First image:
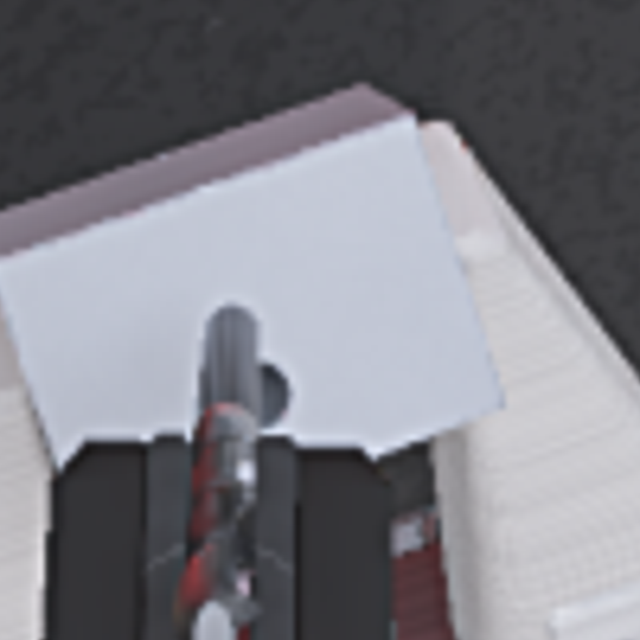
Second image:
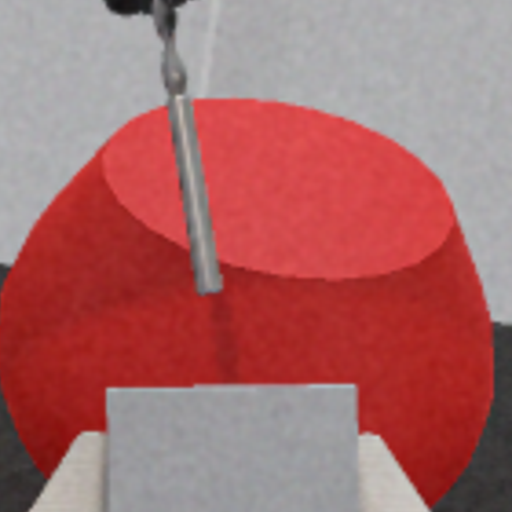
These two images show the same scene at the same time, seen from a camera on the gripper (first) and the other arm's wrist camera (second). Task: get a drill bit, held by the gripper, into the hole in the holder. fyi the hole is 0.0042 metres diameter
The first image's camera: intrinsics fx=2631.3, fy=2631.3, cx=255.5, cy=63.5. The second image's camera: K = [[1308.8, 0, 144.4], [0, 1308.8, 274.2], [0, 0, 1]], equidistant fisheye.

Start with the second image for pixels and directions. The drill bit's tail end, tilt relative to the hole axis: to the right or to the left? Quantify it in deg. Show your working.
Leading end at (210, 293)
30 mm back along its center line: (169, 44)
If it were straight, that would be at (205, 38)
The difference has a component of 35.7 px to the left
At about 8.49 px/mm, that's 35.7 / 8.49 = 4.2 mm
Its tail end leans asin(4.2 / 30) = 8° that way, so its leading end points to the right
Answer: left, 8°

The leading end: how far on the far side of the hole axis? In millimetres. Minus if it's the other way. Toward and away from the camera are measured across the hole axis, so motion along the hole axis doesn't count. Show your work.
The second image: leading end at (210, 293), hole at (220, 387)
The first image: leading end at (232, 331), hole at (254, 396)
Let g be the gap along the axis, d the offset away from the second image's camera, and s the offset to the right in the second image
s ≈ -1.0 mm
In the second image it looks 10.6 mm out along the axis: 1.0 g - 0.02 d = 10.6
In the first image it looks -3.6 mm out along the axis: 0.26 g - 0.93 d + 0.27 s = -3.6
Solving: g = 10.7 mm, d = 6.6 mm
Answer: 6.6

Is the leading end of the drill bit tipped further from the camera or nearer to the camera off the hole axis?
nearer
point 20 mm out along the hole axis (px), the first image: (310, 485)
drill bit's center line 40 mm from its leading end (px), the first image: (219, 544)
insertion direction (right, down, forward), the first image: [-0.14, -0.10, 0.99]
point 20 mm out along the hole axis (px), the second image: (217, 204)
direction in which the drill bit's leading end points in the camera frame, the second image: [0.15, 0.98, -0.15]
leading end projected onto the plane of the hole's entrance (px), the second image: (211, 388)
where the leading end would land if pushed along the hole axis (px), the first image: (207, 293)
